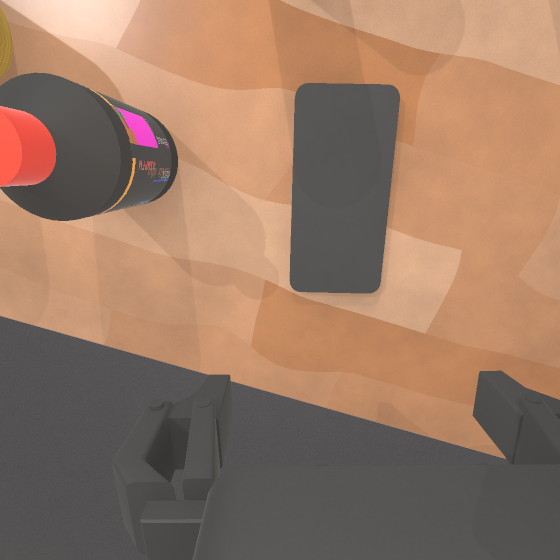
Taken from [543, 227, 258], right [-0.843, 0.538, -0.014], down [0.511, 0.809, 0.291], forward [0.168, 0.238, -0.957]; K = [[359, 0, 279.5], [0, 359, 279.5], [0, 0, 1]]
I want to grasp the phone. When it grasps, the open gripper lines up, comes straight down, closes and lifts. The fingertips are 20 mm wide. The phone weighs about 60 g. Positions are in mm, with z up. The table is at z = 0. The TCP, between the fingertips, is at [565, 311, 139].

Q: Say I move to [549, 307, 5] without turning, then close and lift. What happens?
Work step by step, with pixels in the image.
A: Open fingertips: [272, 273] and [399, 270]
Their height above the table: 5 mm
Way in: clear.
The fingers overlap it by 4 mm from their tips.
Width at the pads: 66 mm
Once gripped, the pads press on it head-on.
Weight: about 60 g
Center of mass: [339, 196], 54 mm horizontally from the middle of where it's gripped
The pads can hold that.
Answer: It's held firmly, and lifts cleanly.
